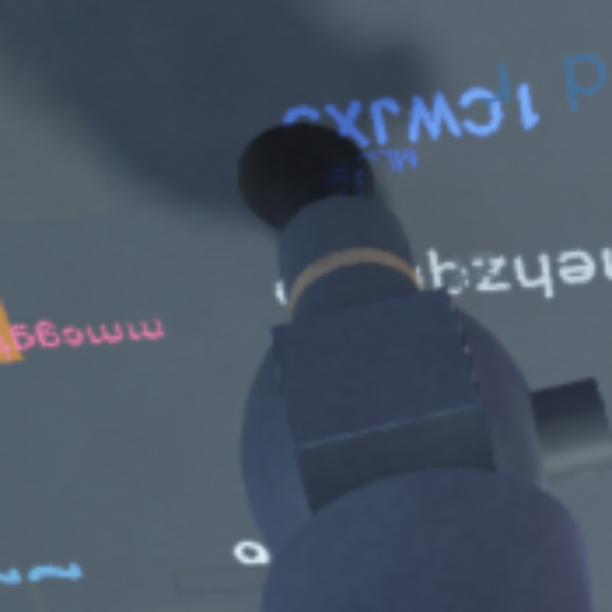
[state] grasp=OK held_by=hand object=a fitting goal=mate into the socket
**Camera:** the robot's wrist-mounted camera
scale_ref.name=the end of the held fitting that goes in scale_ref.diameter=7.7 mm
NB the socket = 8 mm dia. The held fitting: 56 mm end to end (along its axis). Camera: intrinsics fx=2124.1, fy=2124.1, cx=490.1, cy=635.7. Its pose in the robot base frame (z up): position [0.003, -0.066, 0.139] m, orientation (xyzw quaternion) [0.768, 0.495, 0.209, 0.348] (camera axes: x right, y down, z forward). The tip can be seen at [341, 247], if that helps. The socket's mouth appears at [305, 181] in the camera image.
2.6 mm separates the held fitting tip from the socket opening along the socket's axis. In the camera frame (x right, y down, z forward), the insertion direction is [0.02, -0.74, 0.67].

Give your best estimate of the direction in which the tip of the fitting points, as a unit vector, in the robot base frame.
[-0.09, -0.20, -0.98]
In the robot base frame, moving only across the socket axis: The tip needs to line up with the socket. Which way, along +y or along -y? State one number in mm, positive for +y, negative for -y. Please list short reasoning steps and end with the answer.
Move right ≈ -2.5 mm, along [0.56, 0.83, 0.00]
Move to the far side ≈ -2.4 mm, along [0.83, -0.56, 0.00]
y: -2.5 × 0.83 + -2.4 × -0.56 = -0.7 mm
So: -0.7
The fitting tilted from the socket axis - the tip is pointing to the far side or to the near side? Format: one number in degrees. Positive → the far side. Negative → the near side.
2
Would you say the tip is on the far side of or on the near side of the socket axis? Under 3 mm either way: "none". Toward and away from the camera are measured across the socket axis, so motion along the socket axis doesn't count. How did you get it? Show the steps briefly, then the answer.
Tip at [341, 247], socket at [305, 181]
Gap along the axis ≈ 2.6 mm
Pushed straight in, it lands at [344, 219]
Its miss has a component of 32.9 px to the far side
Scale that way ≈ 13.95 px/mm
Offset = 32.9 / 13.95 = 2.4 mm
So: none
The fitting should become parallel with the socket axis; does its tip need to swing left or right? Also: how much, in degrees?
Right, 12 degrees
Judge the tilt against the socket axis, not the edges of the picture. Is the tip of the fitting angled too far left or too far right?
Too far left
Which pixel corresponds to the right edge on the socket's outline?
[373, 191]
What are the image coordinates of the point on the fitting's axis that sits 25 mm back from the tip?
[415, 546]
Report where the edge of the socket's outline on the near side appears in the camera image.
[312, 123]
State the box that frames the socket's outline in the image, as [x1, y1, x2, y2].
[236, 122, 374, 236]
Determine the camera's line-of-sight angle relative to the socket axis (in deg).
36 degrees
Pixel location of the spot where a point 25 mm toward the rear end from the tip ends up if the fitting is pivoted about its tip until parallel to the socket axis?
[305, 556]
